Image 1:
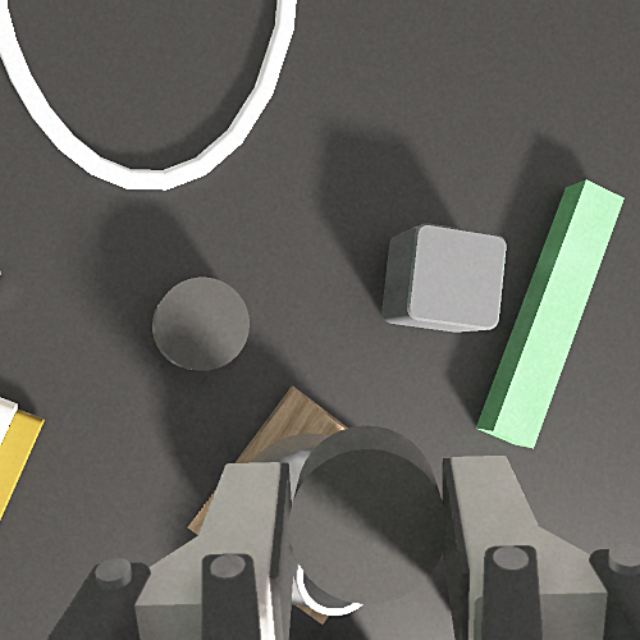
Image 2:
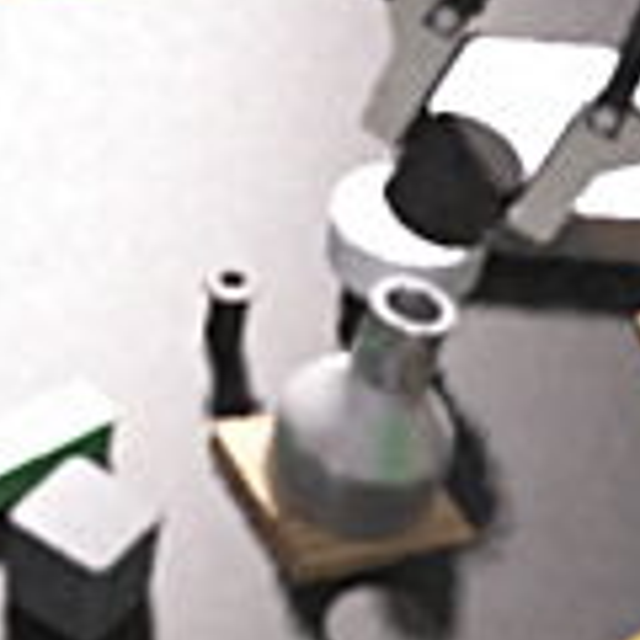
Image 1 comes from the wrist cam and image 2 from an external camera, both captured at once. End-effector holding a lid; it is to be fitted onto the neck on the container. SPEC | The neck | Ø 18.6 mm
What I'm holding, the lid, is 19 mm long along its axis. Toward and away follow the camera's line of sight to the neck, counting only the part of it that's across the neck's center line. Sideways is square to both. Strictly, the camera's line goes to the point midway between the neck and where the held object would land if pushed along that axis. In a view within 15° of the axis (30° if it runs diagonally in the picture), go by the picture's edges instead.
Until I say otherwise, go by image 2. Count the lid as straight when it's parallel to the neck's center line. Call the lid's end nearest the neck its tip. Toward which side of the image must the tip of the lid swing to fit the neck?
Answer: Right
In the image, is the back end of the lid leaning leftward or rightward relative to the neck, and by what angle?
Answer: Rightward, 10°
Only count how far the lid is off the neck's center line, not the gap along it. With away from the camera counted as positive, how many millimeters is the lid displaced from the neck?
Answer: -29.8 mm
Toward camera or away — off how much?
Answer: 29.8 mm toward the camera.
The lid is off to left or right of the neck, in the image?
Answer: Left
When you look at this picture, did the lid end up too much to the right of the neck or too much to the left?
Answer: left
